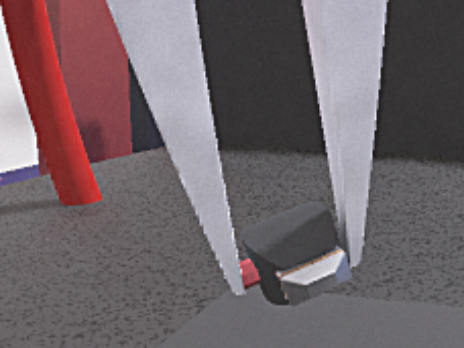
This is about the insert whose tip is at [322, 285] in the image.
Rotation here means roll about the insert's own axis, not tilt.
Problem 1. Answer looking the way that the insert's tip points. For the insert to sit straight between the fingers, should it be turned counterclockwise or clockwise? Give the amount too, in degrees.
10° counterclockwise
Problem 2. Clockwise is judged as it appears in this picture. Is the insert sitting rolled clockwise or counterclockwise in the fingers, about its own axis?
Counterclockwise
